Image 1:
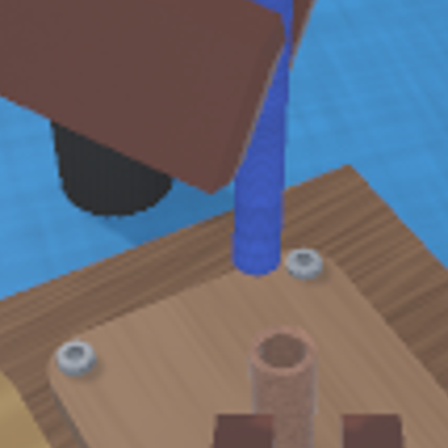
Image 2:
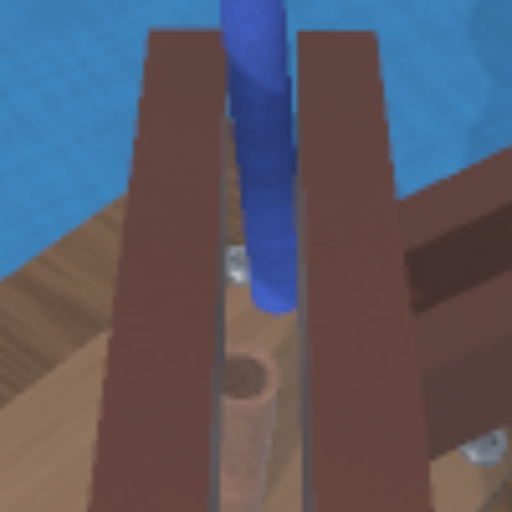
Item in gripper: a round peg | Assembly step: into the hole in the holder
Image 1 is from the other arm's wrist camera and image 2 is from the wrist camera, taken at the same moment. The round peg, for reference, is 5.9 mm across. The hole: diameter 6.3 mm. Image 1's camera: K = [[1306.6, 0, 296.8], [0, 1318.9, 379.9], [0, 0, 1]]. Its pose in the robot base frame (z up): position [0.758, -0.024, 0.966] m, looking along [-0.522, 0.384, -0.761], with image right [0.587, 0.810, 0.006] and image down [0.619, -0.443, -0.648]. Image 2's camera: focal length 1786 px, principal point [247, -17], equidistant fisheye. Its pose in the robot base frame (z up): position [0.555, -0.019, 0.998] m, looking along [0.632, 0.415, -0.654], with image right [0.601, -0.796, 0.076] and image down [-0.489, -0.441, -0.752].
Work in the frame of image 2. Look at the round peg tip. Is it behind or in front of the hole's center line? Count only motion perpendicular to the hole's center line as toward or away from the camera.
in front
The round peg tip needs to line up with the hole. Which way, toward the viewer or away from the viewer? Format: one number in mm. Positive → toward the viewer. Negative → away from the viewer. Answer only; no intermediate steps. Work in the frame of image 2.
-2.2
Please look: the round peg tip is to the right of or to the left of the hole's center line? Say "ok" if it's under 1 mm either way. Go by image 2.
right
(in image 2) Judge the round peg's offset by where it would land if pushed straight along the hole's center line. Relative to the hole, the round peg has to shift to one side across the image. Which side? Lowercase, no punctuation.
left
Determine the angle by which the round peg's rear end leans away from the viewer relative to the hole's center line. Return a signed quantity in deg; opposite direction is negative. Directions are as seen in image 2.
-1
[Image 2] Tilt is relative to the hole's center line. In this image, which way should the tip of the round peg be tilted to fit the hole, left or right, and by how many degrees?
Left, 8 degrees
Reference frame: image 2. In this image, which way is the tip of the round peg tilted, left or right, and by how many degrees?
Right, 8 degrees
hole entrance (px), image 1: [282, 349]
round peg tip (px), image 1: [256, 264]
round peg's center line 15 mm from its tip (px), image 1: [259, 161]
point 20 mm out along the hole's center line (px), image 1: [282, 242]
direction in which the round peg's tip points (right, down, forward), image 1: [-0.05, 0.75, 0.66]
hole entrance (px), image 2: [240, 375]
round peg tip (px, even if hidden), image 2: [279, 296]
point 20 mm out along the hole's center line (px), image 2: [253, 265]
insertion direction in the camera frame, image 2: [-0.08, 0.75, 0.65]
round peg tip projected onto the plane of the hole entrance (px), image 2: [265, 394]
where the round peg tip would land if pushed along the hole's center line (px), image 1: [258, 360]
